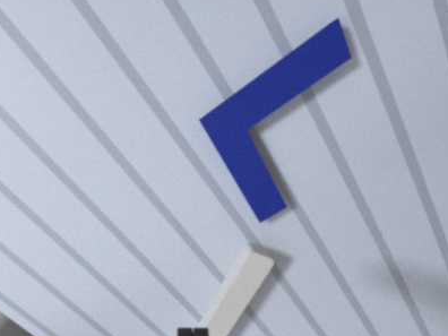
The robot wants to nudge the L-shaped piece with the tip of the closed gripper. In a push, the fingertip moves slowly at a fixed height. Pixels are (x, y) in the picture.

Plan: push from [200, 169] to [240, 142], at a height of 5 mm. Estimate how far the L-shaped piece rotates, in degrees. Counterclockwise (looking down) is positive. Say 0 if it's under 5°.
0
